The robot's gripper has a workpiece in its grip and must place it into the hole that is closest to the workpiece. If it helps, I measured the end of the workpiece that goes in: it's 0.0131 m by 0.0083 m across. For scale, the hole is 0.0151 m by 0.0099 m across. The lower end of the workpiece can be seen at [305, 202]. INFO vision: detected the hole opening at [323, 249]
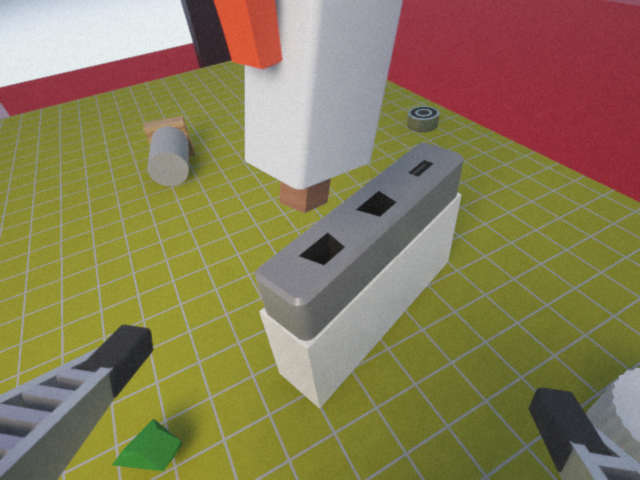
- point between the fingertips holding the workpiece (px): [321, 37]
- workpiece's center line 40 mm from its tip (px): [321, 50]
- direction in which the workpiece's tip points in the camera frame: [-0.11, 0.81, 0.57]
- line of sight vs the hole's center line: 46°
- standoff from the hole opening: 24 mm
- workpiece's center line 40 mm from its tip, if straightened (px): [284, 55]
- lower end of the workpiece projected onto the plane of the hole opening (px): [314, 259]
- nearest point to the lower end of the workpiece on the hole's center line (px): [317, 192]
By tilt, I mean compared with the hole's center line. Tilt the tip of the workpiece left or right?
Right
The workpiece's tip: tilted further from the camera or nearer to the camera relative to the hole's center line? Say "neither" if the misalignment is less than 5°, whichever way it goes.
nearer
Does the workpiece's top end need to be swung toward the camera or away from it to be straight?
The top end needs to be swung toward the camera.
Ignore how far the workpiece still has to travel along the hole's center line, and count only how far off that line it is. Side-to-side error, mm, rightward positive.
-4 mm
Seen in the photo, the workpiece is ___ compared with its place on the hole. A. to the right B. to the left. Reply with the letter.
B
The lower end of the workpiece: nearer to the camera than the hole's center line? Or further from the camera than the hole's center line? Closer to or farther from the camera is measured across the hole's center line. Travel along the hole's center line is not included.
nearer
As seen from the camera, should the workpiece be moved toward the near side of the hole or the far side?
far
